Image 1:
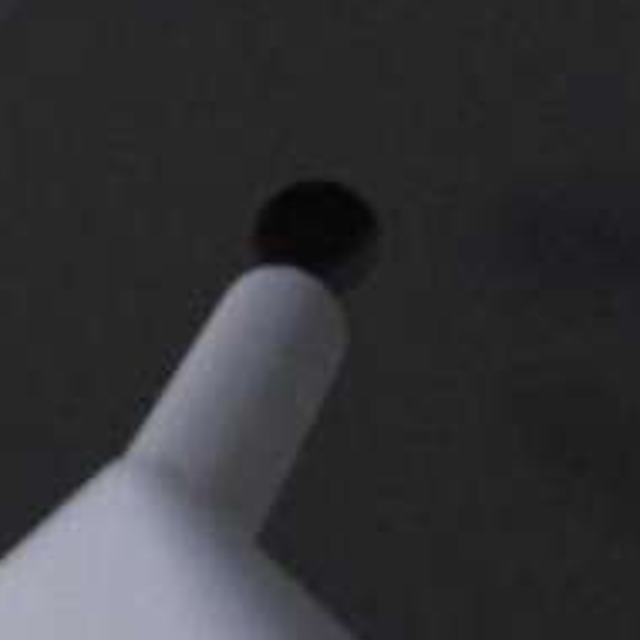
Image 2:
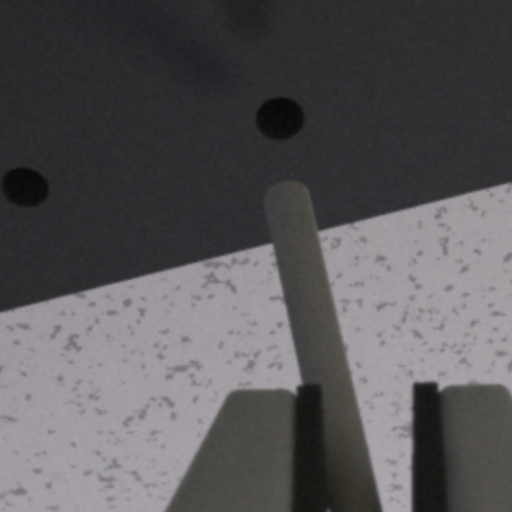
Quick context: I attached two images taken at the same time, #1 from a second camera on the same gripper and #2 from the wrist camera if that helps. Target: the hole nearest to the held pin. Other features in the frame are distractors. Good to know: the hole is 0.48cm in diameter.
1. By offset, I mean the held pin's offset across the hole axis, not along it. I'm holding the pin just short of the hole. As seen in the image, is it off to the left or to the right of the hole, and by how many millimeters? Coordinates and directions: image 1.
To the left, 1.1 mm
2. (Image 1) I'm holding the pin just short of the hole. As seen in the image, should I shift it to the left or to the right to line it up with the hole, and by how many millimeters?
To the right, 1.1 mm
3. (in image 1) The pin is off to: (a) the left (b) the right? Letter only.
a
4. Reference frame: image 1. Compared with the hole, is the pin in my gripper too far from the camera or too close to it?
It's too close to the camera.
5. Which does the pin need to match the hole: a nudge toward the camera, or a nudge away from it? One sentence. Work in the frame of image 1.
It needs a nudge away from the camera.
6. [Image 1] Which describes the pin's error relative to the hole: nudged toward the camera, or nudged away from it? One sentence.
It's nudged toward the camera.
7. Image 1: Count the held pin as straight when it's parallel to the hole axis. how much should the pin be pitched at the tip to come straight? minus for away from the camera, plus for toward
+1.7°
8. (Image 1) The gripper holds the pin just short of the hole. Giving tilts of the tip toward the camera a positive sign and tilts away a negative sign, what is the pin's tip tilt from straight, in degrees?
-1.7°
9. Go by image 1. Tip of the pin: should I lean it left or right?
Left.
